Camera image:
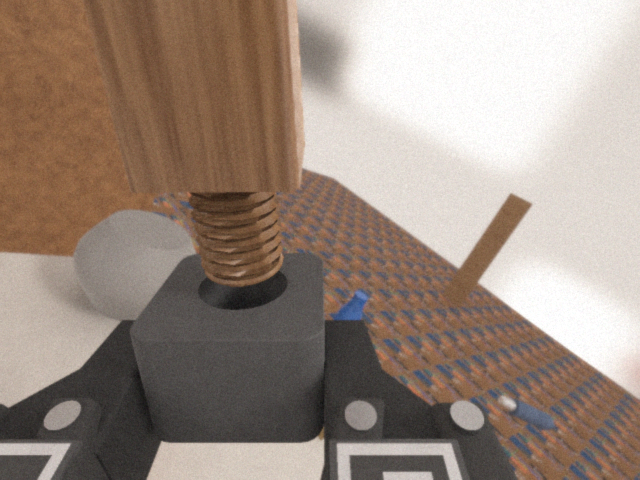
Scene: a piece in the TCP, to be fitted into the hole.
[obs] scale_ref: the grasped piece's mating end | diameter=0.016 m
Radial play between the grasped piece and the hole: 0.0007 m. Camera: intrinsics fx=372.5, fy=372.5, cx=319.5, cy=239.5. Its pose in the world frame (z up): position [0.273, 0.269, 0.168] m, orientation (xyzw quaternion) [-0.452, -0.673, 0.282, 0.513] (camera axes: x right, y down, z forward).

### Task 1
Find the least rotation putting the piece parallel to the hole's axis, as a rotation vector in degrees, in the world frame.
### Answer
[0, -6, -3]
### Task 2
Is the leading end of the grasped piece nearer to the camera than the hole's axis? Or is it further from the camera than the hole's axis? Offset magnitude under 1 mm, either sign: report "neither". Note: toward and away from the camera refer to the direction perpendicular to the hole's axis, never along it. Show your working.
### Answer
Tip at [244, 264], hole at [243, 284]
Gap along the axis ≈ 3.6 mm
Pushed straight in, it lands at [245, 279]
Its miss has a component of 4.6 px further from the camera
Scale that way ≈ 2.48 px/mm
Offset = 4.6 / 2.48 = 1.9 mm
Answer: Further
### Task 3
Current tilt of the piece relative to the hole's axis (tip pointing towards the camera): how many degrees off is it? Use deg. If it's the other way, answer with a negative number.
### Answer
-6
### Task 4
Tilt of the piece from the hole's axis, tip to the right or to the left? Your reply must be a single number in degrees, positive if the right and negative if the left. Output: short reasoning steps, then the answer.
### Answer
Tip at [244, 264]
30 mm back along its center line: [222, 106]
If it were straight, that would be at [229, 103]
The difference has a component of 7.2 px to the left
At about 6.34 px/mm, that's 7.2 / 6.34 = 1.1 mm
Its tail end leans asin(1.1 / 30) = 2° that way, so its tip points to the right
Answer: 2
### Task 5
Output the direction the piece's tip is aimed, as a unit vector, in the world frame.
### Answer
[-0.21, 0.43, -0.88]
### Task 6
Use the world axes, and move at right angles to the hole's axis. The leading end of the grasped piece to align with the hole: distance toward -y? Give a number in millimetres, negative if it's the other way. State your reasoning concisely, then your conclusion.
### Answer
Move to the right ≈ -0.5 mm, along [-0.29, 0.85, 0.44]
Move further from the camera ≈ -1.9 mm, along [-0.95, -0.30, -0.05]
y: -0.5 × 0.85 + -1.9 × -0.3 = 0.1 mm
Answer: -0.1
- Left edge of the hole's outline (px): [198, 289]
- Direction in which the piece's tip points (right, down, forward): [0.01, 0.86, 0.51]
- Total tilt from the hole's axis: 7 degrees
